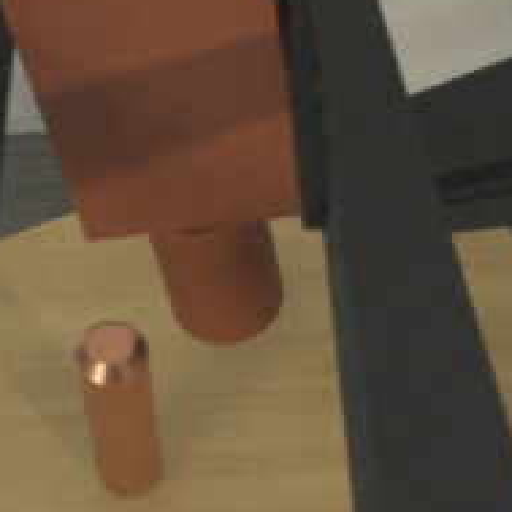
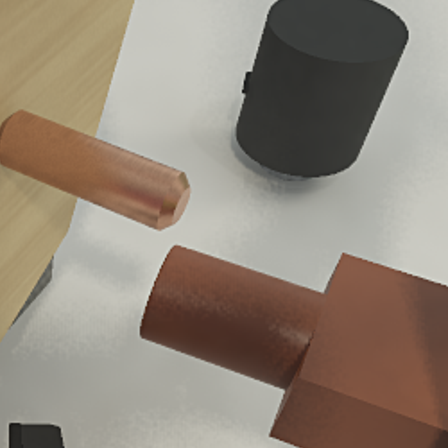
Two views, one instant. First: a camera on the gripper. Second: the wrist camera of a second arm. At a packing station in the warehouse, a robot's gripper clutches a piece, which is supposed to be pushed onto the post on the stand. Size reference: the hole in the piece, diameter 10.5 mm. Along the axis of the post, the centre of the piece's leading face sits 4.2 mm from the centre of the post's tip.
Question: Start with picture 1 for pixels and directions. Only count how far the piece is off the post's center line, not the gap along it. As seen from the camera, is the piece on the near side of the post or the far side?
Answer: far
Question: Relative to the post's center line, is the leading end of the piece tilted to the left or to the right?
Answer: right
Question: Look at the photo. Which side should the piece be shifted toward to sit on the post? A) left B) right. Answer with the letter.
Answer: A
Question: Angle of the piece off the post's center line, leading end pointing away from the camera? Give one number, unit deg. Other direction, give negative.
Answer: -1
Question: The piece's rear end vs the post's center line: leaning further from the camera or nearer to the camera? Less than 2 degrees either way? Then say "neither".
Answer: neither
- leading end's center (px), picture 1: [227, 297]
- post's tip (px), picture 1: [110, 344]
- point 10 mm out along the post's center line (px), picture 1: [103, 299]
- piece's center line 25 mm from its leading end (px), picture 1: [194, 172]
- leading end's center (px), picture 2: [157, 291]
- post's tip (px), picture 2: [181, 206]
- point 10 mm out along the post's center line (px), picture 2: [240, 229]
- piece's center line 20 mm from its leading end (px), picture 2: [286, 336]
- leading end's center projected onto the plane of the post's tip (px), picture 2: [132, 280]
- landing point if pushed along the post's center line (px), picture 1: [228, 315]
